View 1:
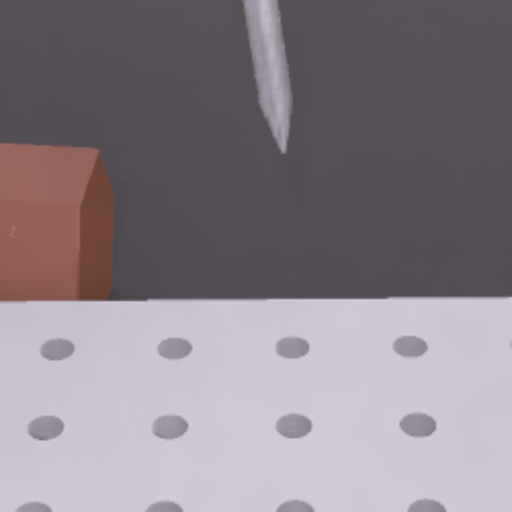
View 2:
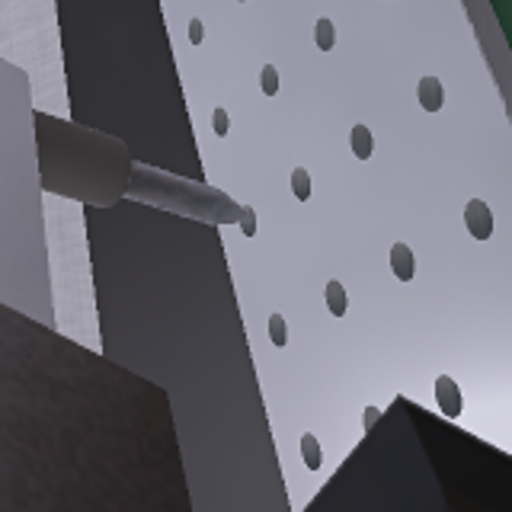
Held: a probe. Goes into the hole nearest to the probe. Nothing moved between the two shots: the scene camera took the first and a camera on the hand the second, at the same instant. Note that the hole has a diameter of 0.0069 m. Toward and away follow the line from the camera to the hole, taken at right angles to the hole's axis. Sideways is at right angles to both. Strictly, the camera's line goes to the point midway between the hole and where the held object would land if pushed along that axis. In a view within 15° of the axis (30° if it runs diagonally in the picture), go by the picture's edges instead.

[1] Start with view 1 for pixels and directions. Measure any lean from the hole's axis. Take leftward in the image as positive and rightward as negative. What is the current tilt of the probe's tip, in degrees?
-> -8.8°
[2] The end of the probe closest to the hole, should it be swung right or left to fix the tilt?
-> It should be swung left.
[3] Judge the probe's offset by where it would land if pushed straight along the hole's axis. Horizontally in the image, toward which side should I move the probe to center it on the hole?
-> The right.
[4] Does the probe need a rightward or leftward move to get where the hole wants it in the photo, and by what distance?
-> Rightward, 1.5 mm
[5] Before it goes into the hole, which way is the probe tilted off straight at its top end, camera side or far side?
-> Far side
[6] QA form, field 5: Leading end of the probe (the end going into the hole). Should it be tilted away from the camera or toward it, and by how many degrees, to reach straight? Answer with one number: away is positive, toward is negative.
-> 17.5°
